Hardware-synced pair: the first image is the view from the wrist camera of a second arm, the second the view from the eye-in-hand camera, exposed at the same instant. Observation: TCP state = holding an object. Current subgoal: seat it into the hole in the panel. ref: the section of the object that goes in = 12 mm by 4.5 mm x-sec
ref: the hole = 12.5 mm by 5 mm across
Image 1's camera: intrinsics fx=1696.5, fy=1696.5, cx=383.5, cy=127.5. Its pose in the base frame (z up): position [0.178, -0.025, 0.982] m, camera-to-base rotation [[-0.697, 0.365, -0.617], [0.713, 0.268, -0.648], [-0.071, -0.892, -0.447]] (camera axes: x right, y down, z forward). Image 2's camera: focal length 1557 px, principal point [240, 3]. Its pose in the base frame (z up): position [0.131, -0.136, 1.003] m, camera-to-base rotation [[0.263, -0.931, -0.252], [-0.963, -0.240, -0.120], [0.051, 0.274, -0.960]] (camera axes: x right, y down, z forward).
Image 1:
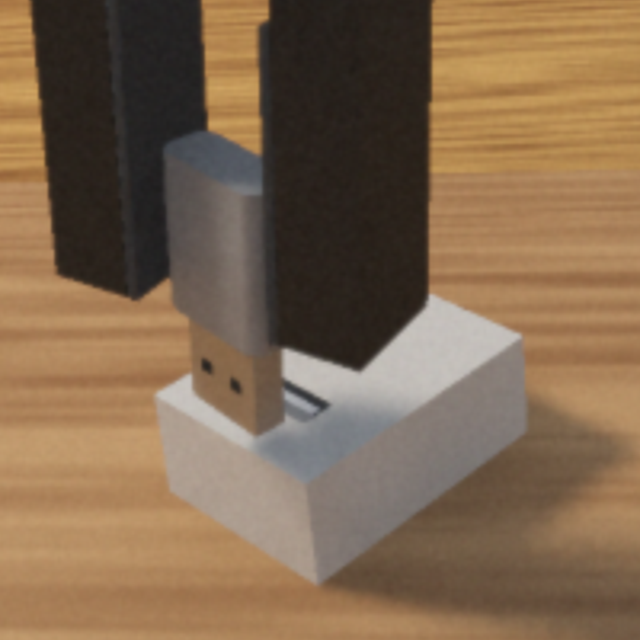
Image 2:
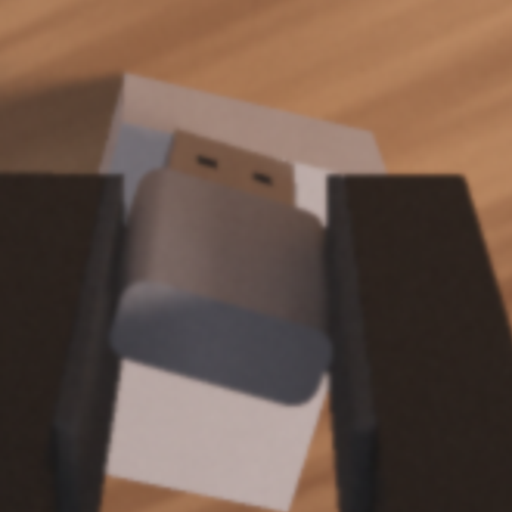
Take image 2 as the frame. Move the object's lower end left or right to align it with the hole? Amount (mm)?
0 mm

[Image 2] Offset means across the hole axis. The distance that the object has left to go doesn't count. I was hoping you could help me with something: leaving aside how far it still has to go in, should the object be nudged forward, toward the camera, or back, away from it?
back

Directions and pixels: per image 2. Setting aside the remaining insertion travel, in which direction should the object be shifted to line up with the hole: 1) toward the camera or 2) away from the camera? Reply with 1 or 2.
2
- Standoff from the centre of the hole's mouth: 6 mm
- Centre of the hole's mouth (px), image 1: [283, 395]

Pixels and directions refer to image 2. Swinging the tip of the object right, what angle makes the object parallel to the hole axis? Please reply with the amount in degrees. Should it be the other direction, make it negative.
-4
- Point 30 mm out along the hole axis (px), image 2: [259, 402]
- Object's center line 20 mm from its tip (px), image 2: [224, 265]
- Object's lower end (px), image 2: [228, 165]
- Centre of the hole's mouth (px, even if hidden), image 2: [240, 247]
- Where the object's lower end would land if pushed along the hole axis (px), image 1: [243, 449]
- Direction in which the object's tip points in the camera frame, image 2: [0.01, -0.32, 0.95]
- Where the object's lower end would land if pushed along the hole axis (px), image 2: [225, 143]
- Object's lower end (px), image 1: [238, 409]
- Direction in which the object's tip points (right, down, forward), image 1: [0.00, 0.90, 0.44]
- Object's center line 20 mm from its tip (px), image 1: [232, 261]
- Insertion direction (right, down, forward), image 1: [0.07, 0.89, 0.45]

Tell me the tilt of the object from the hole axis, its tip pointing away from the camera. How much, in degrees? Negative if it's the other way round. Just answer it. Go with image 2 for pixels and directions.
-2

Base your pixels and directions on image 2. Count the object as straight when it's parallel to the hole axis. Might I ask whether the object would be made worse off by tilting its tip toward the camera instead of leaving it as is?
Yes
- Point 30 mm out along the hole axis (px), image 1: [258, 183]

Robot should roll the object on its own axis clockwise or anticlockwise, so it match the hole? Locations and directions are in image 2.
anticlockwise

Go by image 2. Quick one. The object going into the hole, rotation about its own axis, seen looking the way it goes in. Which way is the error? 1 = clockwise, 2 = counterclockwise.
1

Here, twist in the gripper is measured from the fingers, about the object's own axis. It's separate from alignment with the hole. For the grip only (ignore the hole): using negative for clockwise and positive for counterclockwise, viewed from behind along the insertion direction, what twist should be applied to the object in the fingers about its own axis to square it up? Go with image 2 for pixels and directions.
18°

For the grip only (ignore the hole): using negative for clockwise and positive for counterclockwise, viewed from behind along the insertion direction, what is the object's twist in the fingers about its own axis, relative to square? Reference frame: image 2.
-18°

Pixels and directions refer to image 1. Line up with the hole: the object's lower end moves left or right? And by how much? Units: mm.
6 mm right

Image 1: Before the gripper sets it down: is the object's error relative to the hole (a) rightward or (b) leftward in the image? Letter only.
b
